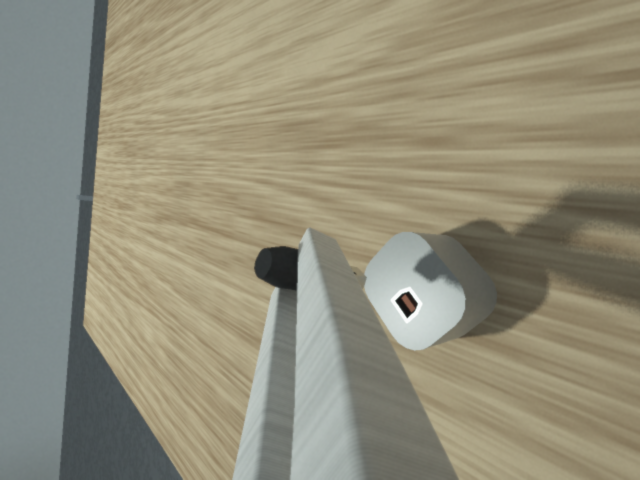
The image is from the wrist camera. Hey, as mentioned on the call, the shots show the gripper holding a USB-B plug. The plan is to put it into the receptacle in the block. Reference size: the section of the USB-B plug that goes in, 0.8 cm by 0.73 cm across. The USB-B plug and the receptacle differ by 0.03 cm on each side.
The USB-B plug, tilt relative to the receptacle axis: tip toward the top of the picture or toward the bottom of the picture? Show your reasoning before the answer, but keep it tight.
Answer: Tip at (357, 280)
30 mm back along its center line: (287, 267)
If it were straight, that would be at (287, 285)
The difference has a component of 17.6 px toward the top of the picture
At about 3.51 px/mm, that's 17.6 / 3.51 = 5.0 mm
Its rear end leans asin(5.0 / 30) = 10° that way, so its tip points toward the bottom of the picture
Final answer: Down
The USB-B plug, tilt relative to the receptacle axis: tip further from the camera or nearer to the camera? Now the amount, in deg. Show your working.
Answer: If it were straight, the USB-B plug would be seen about 41° from end-on
It's seen about 42° from end-on
Its rear end leans 42 - 41 = 1° further from the camera, so its tip points nearer to the camera
Final answer: Nearer, 1 degree
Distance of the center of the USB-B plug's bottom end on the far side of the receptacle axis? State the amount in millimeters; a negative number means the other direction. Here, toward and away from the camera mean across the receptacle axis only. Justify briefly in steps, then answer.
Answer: Tip at (357, 280), receptacle at (407, 303)
Gap along the axis ≈ 21.2 mm
Pushed straight in, it lands at (393, 278)
Its miss has a component of 9.9 px further from the camera
Scale that way ≈ 2.25 px/mm
Offset = 9.9 / 2.25 = 4.4 mm
Final answer: +4.4
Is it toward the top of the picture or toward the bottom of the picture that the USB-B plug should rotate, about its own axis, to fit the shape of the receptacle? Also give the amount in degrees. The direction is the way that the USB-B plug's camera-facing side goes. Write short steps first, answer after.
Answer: Across its tip, its midline runs from (351, 289) to (362, 272)
Matched to the receptacle, that would run from (350, 287) to (363, 274)
So it's rolled about 14° toward the top of the picture
Final answer: Down, 14 degrees
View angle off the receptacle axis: 34 degrees
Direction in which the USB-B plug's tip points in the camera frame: [0.73, 0.20, 0.65]
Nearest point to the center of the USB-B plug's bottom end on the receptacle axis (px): (370, 308)
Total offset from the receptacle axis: 10.6 mm
